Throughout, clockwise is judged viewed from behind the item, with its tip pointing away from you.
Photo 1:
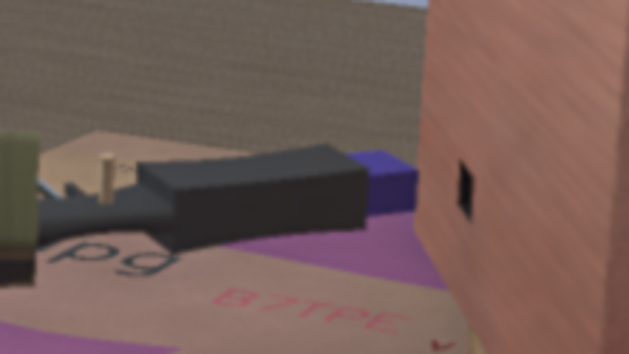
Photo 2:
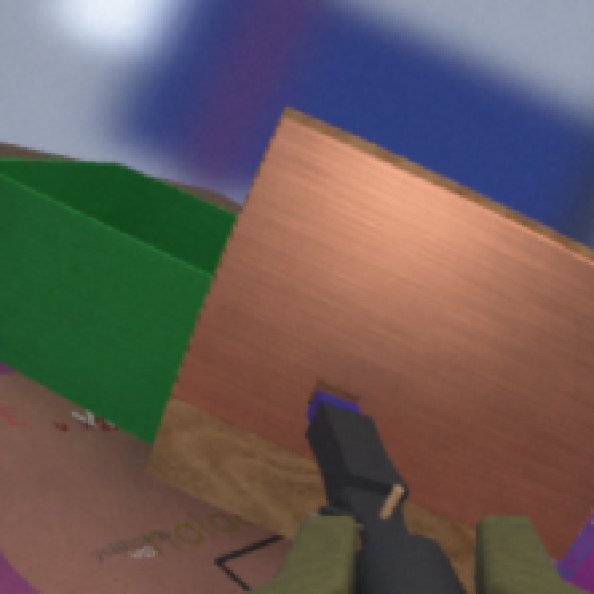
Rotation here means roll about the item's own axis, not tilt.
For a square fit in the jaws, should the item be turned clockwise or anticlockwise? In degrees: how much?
Anticlockwise, 29°
